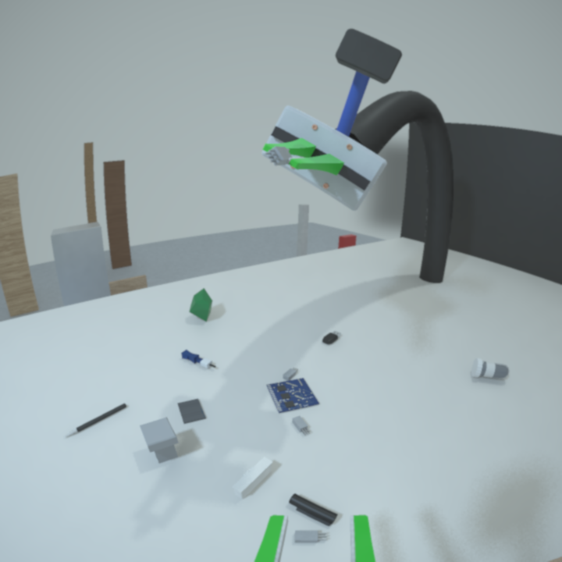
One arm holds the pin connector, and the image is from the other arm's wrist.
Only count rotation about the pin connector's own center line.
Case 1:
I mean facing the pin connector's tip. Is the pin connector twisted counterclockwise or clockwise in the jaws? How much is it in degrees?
clockwise, 28°
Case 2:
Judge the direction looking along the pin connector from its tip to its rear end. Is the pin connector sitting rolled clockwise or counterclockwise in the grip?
clockwise
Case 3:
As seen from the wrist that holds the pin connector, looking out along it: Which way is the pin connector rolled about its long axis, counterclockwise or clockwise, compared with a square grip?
counterclockwise
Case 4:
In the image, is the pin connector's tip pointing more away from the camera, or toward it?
toward
